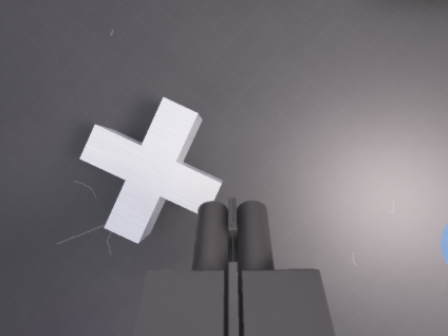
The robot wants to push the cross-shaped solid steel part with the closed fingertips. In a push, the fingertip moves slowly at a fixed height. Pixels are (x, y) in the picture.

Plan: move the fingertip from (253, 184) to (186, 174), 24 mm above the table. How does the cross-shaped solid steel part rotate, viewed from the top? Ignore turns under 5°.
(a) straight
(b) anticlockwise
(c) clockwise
a
